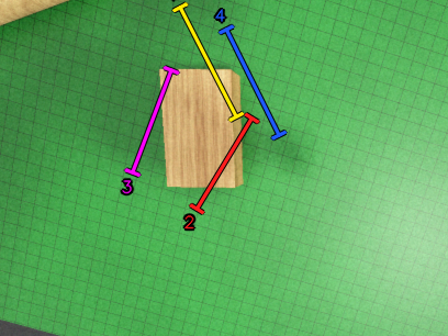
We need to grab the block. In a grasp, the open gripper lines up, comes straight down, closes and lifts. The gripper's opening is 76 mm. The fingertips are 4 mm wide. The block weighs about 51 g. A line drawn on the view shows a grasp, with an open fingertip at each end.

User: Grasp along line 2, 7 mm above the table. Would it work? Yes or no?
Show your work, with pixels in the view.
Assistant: Open fingertips: (196, 208) and (251, 118)
Way in: clear.
The fingers overlap it by 18 mm from their tips.
They meet a corner or a slope.
That's too steep for friction to hold.
Answer: No
